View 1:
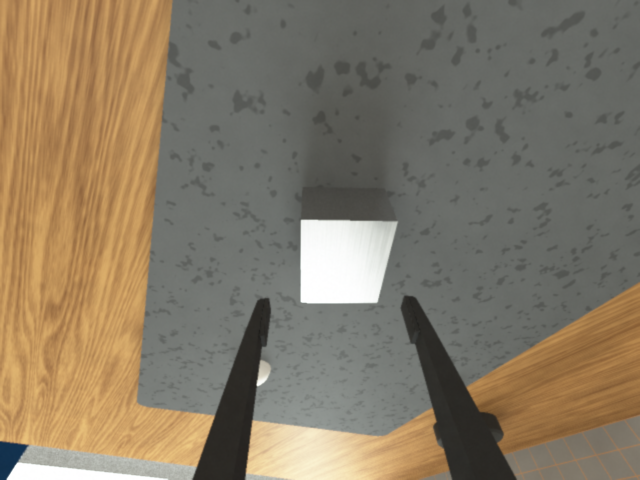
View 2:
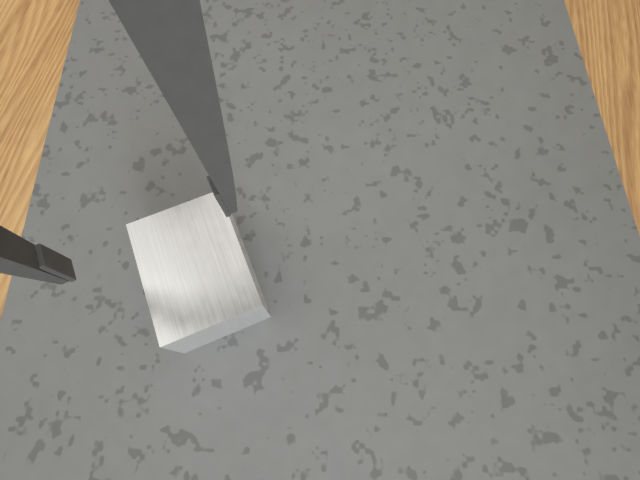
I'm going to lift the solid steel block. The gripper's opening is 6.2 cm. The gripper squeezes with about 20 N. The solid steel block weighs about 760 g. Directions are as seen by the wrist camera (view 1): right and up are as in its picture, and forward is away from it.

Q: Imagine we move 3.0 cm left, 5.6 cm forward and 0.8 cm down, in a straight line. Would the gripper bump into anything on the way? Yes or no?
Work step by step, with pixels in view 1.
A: Path of the gripper's tip: [336, 302] to [285, 295]
Height above the table: 6.1 cm to 2.2 cm
After 4.8 cm, a finger hits the solid steel block at [349, 291].
Answer: Yes

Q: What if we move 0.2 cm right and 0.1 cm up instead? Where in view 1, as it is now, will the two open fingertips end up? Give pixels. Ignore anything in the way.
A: [273, 300] and [405, 298]

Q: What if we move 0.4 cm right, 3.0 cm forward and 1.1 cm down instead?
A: [286, 311] and [393, 309]

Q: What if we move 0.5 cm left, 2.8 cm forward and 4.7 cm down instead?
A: [269, 375] and [378, 372]

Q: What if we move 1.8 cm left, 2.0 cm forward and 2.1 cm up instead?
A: [243, 256] and [357, 254]

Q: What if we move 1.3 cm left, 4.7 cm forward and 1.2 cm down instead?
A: [263, 305] and [361, 304]

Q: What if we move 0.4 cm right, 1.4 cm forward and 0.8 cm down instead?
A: [283, 313] and [402, 310]

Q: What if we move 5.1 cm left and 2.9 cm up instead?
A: [161, 242] and [293, 240]

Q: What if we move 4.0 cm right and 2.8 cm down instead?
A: [355, 363] and [486, 360]
